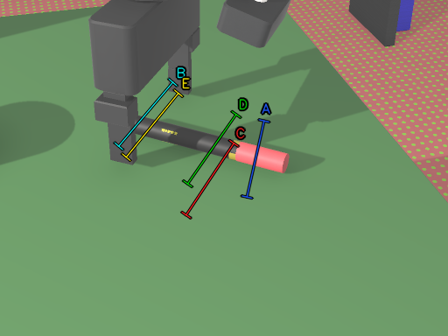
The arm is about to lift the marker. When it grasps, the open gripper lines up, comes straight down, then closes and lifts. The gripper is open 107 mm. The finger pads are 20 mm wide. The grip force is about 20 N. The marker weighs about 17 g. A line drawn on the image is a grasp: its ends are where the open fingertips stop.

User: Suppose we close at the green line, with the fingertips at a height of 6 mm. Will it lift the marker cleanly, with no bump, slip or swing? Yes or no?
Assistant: Yes
